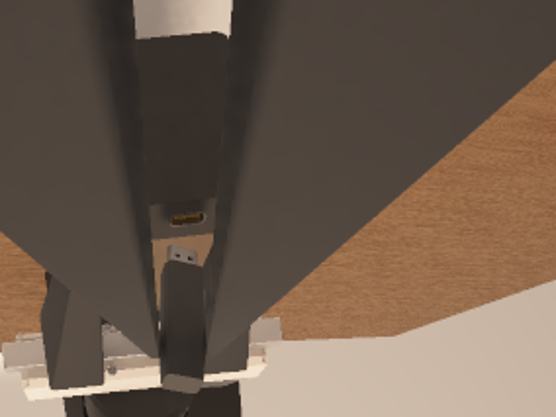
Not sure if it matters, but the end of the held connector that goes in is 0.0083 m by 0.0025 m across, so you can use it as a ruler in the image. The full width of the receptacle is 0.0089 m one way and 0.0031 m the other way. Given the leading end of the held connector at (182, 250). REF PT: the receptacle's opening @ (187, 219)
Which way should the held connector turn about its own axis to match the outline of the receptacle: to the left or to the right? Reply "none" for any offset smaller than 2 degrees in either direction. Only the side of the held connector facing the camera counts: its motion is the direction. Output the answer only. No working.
left
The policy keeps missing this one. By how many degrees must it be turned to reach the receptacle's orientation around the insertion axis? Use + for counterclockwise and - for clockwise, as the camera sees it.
15°
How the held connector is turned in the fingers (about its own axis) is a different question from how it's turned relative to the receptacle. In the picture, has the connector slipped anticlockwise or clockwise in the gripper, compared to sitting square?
clockwise
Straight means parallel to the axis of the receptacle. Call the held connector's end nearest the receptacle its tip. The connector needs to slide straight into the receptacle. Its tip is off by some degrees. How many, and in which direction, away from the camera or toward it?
7 degrees, away from the camera.
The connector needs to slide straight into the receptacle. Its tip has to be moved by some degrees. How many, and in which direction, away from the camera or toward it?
7 degrees, toward the camera.
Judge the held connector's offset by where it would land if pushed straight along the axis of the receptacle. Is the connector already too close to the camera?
No
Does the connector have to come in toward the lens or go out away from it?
in
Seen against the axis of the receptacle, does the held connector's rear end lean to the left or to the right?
left
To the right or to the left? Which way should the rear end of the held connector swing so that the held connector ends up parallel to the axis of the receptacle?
right
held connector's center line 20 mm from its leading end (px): (182, 314)
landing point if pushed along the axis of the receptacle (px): (178, 228)
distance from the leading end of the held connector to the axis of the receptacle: 3.6 mm
